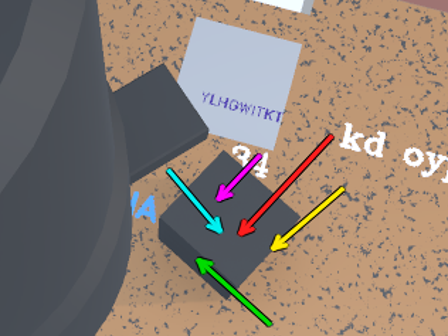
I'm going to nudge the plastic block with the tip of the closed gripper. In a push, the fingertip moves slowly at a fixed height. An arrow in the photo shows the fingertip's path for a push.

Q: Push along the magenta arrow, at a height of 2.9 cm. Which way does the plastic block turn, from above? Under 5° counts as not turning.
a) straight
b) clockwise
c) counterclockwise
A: c
